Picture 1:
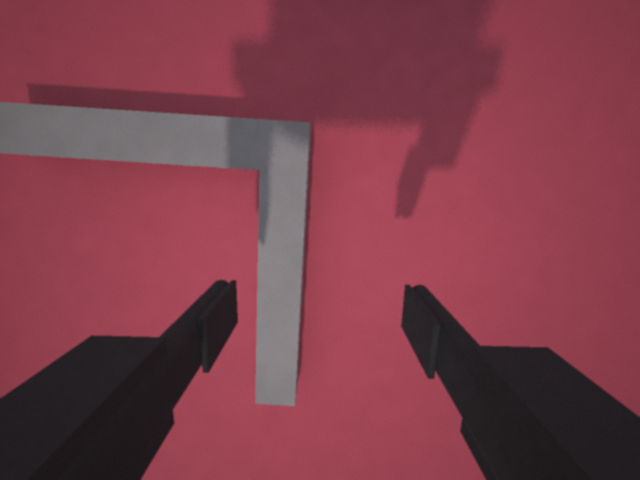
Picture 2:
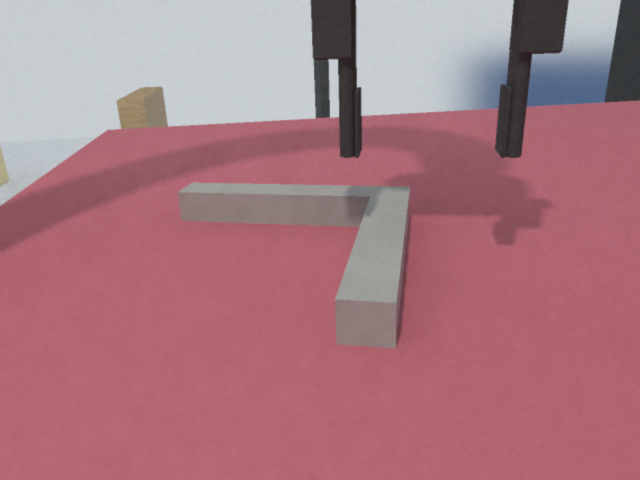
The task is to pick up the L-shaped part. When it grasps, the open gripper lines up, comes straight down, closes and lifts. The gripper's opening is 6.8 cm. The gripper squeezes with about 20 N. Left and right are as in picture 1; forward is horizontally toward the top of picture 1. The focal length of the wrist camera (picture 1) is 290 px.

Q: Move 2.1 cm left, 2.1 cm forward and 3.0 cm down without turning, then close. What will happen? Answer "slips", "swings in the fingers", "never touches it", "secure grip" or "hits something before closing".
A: never touches it

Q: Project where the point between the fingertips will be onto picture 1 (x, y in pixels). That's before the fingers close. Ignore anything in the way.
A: (277, 238)

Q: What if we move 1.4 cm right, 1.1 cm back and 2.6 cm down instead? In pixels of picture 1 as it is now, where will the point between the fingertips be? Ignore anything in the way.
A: (349, 301)

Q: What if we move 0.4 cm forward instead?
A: (319, 293)
